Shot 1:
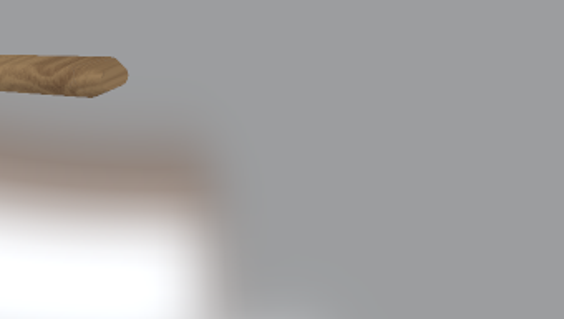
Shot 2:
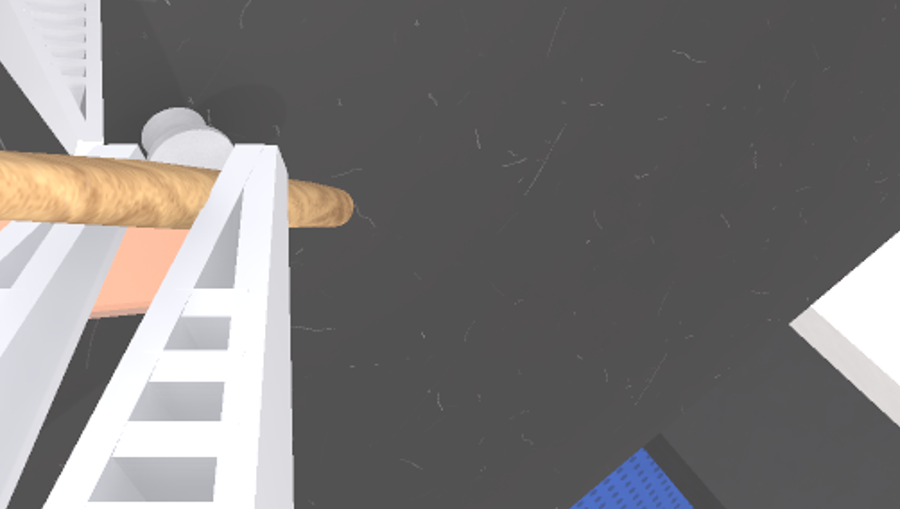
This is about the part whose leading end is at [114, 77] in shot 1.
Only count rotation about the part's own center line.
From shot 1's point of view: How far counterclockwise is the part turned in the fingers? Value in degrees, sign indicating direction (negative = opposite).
+14
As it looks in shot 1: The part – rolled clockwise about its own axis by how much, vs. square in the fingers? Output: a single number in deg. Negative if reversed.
-14
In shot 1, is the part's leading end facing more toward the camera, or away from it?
toward
